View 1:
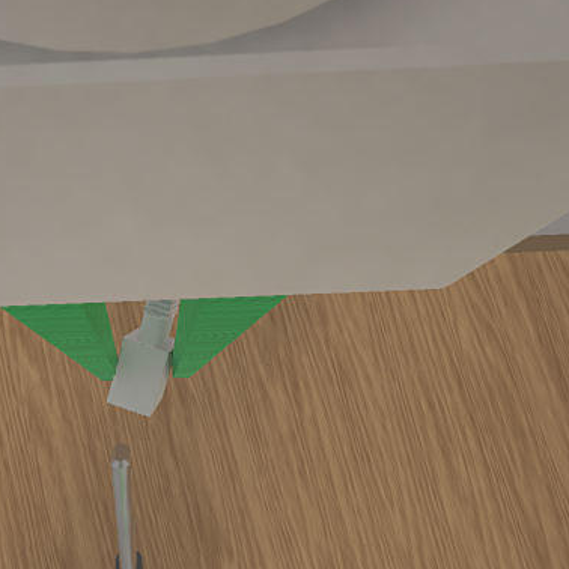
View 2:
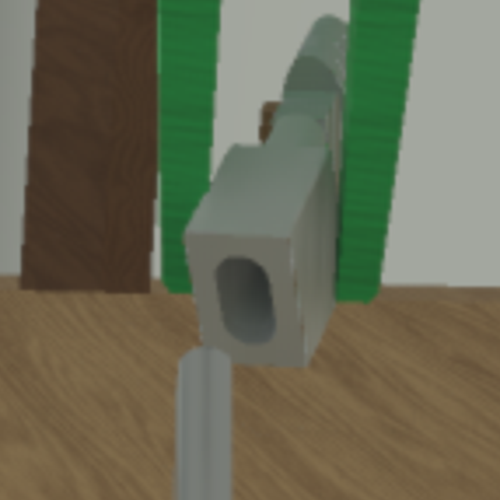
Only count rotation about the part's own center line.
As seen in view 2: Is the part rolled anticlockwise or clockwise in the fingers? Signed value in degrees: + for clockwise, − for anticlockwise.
-13
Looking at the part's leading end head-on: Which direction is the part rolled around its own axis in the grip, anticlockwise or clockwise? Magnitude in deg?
13° anticlockwise
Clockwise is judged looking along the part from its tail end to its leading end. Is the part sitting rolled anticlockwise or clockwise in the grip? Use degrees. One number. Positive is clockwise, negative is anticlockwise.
13
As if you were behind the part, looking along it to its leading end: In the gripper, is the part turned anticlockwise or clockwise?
clockwise
